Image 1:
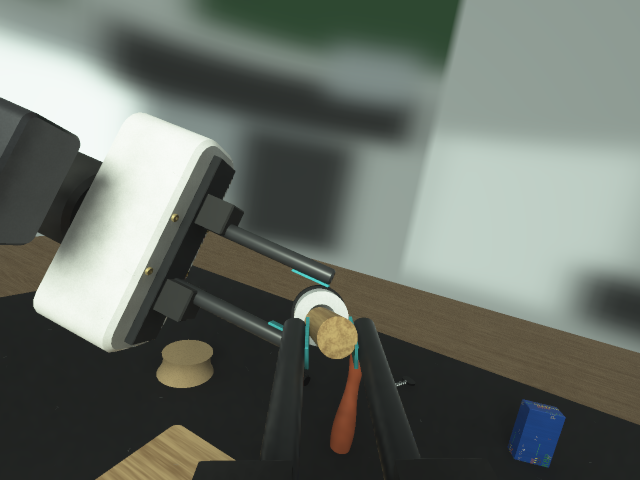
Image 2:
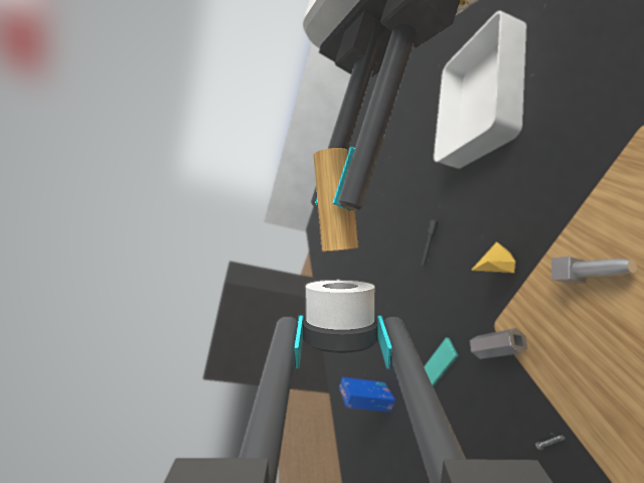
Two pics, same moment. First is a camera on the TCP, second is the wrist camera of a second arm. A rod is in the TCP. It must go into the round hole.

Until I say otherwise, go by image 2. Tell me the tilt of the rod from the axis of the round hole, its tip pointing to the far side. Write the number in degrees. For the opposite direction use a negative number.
-2

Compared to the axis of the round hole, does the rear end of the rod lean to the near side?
No

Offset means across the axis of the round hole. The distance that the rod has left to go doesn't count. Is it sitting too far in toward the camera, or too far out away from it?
Too far in toward the camera

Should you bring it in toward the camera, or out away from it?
Out away from it

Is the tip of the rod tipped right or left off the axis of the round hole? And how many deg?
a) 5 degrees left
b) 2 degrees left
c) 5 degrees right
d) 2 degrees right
c

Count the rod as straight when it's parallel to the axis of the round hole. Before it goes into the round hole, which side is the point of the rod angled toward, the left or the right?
It's angled toward the right.

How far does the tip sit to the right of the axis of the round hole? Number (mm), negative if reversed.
0.0
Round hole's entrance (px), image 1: x=321, y=318
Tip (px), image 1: x=319, y=322
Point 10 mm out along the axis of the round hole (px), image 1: x=323, y=322
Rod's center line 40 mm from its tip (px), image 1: x=336, y=337
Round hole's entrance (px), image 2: x=340, y=285
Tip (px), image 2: x=340, y=249
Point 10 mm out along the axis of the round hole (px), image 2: x=340, y=262
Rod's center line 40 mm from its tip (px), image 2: x=331, y=155
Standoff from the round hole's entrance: 16.2 mm
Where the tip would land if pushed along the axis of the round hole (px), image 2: x=340, y=286
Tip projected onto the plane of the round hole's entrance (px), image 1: x=317, y=316
